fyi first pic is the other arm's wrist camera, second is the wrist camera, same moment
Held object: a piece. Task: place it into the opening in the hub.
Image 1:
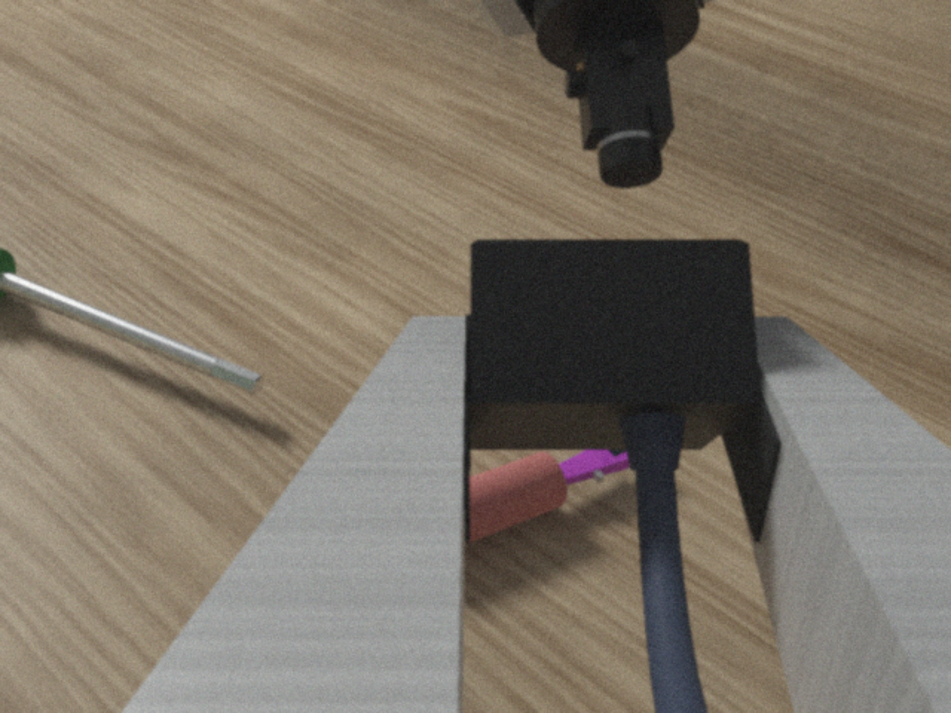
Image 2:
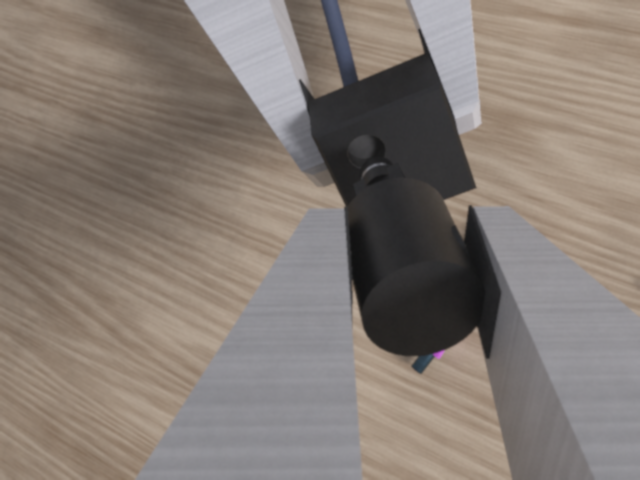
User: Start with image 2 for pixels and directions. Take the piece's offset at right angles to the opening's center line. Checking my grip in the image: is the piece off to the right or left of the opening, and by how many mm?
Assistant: Right, 1.2 mm

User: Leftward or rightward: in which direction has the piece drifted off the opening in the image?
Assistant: Rightward

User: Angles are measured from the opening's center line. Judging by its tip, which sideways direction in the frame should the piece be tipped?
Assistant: Right

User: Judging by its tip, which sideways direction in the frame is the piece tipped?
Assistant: Left

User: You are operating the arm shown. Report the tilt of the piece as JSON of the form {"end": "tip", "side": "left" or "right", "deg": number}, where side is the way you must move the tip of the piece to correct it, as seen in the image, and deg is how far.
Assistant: {"end": "tip", "side": "right", "deg": 3}

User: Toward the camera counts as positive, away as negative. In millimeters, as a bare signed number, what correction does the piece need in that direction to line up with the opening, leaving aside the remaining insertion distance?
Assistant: -1.0

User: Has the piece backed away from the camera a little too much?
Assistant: No

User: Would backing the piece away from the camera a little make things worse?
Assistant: No
